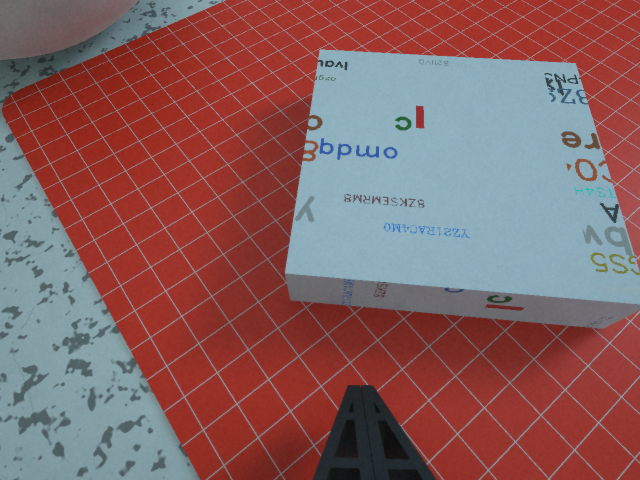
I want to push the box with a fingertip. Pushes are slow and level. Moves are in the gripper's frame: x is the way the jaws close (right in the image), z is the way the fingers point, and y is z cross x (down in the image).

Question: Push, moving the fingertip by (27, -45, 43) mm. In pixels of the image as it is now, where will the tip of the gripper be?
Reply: (428, 221)

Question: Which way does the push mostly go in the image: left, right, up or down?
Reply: up

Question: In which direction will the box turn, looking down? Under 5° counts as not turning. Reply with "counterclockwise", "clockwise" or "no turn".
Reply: no turn

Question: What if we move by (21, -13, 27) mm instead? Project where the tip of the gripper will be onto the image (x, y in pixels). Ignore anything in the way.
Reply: (414, 319)

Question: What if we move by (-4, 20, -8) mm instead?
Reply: (347, 473)
